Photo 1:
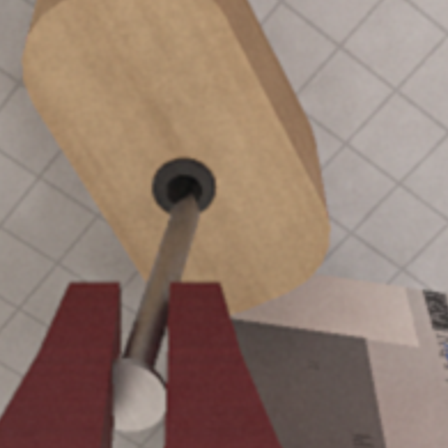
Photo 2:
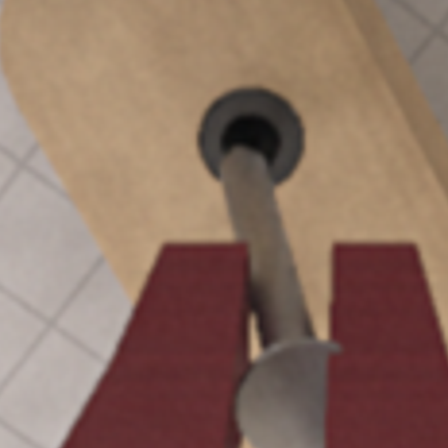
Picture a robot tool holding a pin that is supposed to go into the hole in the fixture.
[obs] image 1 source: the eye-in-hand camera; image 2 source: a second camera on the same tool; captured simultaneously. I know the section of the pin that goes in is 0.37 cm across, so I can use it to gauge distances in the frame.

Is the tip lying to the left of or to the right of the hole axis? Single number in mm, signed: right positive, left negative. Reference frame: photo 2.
-0.9

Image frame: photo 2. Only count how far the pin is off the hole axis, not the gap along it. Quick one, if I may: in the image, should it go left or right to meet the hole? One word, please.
right
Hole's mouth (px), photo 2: (250, 142)
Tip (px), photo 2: (237, 149)
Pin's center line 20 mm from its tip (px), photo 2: (260, 238)
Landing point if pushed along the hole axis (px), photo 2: (238, 144)
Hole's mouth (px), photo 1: (183, 190)
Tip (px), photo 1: (191, 196)
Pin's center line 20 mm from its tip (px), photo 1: (168, 266)

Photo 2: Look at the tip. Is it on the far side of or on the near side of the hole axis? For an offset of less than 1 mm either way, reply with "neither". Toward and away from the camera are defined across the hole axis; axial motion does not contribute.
neither
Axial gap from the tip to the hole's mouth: 1.7 mm
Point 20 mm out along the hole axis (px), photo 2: (237, 213)
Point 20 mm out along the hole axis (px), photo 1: (183, 270)
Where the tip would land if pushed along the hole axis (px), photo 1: (191, 190)

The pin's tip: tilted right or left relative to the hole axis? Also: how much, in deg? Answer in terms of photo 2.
8° left

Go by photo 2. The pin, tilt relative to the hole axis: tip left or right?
Left

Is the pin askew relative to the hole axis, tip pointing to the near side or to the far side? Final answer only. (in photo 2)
Near side

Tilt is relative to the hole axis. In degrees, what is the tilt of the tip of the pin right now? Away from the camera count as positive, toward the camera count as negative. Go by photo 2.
-2°

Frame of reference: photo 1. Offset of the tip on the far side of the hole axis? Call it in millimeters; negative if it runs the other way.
-0.1
